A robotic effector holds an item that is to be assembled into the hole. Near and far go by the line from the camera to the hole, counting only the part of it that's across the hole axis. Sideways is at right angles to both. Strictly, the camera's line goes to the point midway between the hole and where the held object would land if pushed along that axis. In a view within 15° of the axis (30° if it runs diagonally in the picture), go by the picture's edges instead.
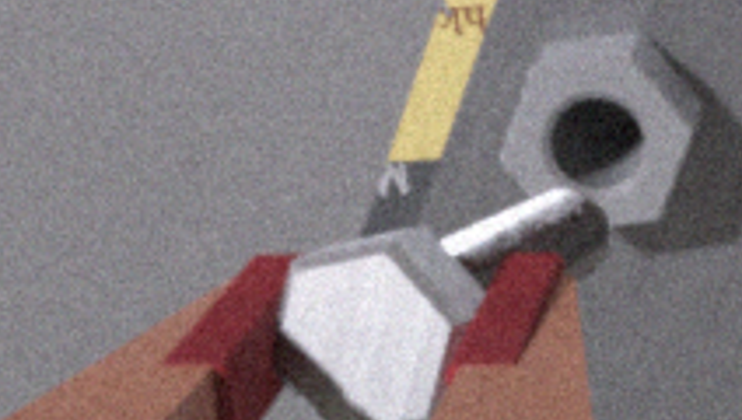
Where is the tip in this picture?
[569, 233]

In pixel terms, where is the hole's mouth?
[596, 146]

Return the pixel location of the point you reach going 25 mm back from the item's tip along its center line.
[489, 275]

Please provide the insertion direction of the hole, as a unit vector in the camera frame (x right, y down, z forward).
[0.01, -0.26, 0.97]

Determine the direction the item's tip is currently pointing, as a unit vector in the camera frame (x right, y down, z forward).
[0.19, -0.10, 0.98]

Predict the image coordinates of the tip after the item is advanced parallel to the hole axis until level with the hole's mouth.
[596, 164]

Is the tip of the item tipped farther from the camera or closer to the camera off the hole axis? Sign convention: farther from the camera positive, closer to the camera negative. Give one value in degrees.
4

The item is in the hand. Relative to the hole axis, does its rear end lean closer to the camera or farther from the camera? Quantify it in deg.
4° closer

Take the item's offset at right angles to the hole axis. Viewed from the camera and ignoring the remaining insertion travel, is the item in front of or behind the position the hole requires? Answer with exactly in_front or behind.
behind

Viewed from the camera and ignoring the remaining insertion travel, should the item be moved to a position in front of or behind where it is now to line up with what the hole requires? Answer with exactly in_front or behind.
in_front

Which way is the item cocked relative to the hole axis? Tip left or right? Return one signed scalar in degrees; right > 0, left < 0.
13
